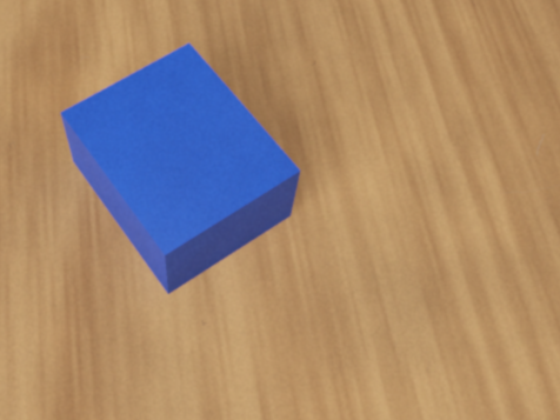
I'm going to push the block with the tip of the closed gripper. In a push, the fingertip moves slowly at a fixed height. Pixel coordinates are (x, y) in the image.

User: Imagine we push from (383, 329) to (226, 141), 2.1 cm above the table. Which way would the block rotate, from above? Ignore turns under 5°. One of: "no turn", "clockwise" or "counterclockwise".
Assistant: counterclockwise
